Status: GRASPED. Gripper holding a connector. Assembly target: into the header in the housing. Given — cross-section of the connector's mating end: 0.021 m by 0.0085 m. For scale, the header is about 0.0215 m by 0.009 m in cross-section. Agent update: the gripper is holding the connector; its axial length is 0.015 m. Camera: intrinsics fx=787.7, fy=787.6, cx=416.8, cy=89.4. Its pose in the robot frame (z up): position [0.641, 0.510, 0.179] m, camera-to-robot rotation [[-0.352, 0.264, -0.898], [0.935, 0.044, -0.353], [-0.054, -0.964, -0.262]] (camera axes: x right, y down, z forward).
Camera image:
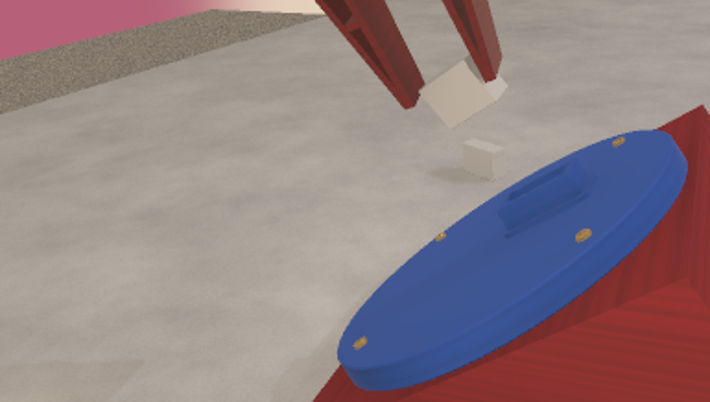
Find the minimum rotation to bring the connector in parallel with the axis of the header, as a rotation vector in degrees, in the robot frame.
[-4, -5, -4]
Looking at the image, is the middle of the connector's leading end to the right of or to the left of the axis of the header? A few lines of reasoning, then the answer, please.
Leading end at (479, 108), header at (535, 183)
Gap along the axis ≈ 27.6 mm
Pushed straight in, it lands at (530, 185)
Its miss has a component of 5.4 px to the left
Scale that way ≈ 3.38 px/mm
Offset = 5.4 / 3.38 = 1.6 mm
Answer: Left
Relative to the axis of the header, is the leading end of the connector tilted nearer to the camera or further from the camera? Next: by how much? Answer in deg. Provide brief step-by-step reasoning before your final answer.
If it were straight, the connector would be seen about 85° from end-on
It's seen about 81° from end-on
Its tail end leans 85 - 81 = 4° nearer to the camera, so its leading end points further from the camera
Answer: 4° further
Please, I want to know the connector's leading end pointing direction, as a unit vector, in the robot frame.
[-0.11, 0.61, -0.79]
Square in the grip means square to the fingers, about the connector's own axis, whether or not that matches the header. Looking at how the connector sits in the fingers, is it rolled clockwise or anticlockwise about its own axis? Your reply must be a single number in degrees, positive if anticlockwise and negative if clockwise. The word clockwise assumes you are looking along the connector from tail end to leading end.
-18
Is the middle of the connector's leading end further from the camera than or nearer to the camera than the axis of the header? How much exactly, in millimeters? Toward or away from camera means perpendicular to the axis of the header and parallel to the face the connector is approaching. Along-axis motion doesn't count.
Hard to tell from this view: probably between 6.0 mm nearer and 6.0 mm further. I'd look again from closer, or from another side.
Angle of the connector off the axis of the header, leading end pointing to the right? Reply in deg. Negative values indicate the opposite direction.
6
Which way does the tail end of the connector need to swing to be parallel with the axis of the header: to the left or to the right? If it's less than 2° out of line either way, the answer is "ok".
Right
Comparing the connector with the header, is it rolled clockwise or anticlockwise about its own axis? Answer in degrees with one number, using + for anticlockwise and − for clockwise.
-18
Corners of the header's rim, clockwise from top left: (510, 193), (569, 162), (563, 173), (502, 205)
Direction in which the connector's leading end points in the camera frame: [0.65, 0.76, 0.09]
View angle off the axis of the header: 78°
